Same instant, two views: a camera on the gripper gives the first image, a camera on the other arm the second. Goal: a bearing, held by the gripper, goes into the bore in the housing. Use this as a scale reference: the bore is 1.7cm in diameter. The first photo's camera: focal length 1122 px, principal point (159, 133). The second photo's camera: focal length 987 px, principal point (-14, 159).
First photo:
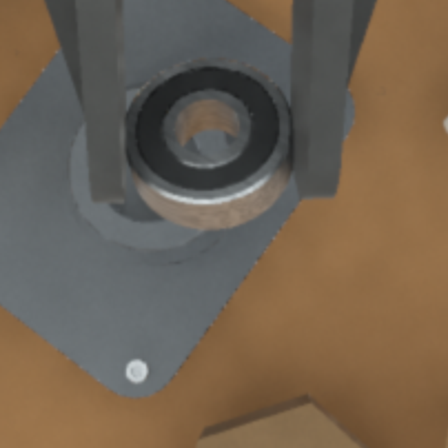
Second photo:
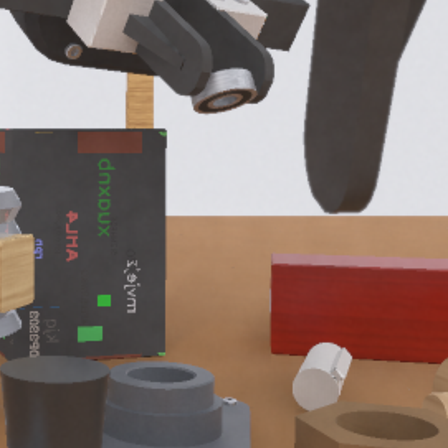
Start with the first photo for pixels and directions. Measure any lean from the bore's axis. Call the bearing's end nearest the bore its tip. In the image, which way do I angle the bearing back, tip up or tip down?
Tip up
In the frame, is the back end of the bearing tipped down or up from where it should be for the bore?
up
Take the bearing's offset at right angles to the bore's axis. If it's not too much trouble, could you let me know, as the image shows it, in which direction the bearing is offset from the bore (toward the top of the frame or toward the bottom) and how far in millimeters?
Toward the bottom of the frame, 6.8 mm
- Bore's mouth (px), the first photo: (149, 167)
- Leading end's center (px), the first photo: (211, 156)
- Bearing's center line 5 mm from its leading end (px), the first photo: (207, 129)
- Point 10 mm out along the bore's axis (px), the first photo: (141, 160)
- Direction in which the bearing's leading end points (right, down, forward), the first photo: [0.12, 0.52, 0.85]
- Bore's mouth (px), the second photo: (160, 373)
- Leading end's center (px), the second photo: (225, 101)
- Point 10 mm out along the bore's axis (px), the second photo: (160, 334)
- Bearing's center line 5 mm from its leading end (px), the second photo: (220, 83)
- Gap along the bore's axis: 69.8 mm
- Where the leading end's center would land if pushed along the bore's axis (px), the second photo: (222, 374)
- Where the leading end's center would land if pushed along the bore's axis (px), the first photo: (237, 209)
